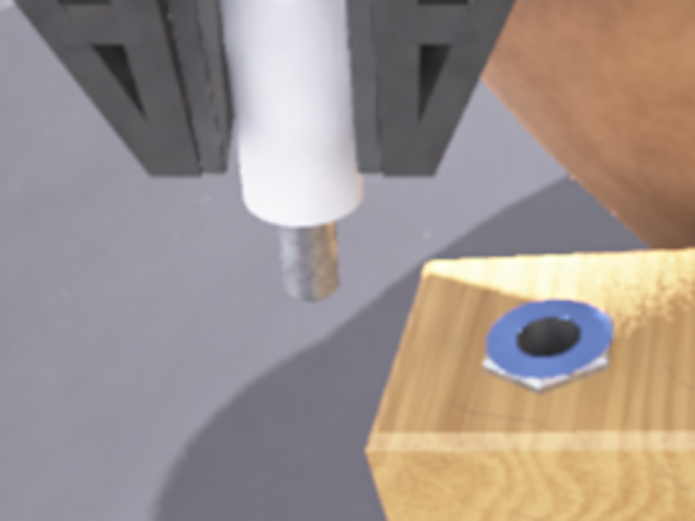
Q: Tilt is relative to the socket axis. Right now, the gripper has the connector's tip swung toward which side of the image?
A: Left

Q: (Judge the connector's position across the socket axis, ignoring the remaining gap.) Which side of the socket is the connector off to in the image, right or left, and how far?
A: Left, 21 mm

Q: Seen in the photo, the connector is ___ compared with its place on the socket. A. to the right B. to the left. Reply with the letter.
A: B

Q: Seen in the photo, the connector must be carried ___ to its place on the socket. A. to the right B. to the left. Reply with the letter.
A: A

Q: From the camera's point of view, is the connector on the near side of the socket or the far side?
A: The far side.

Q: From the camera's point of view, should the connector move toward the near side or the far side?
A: Toward the near side.
